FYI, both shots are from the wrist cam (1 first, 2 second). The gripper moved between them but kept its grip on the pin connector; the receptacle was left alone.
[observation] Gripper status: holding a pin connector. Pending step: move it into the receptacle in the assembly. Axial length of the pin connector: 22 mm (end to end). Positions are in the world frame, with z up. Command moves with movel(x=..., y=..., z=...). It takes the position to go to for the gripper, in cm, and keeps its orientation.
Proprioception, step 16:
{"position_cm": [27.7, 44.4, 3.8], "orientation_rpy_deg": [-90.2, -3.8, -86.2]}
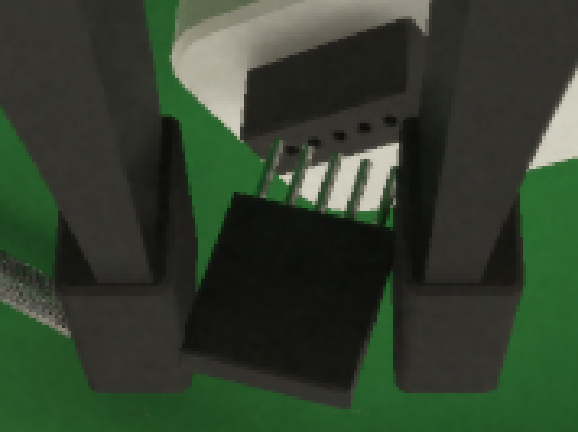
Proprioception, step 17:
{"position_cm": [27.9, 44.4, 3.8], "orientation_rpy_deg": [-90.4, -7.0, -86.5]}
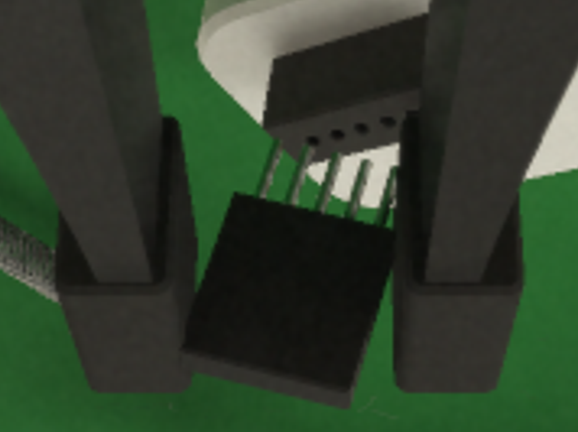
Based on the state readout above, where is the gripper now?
[27.9, 44.4, 3.8]

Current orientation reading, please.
[-90.4, -7.0, -86.5]

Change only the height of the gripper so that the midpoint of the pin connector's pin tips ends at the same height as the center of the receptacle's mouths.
movel(x=27.9, y=44.4, z=3.3)

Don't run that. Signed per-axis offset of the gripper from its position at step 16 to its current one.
[0.2, 0.0, 0.0]
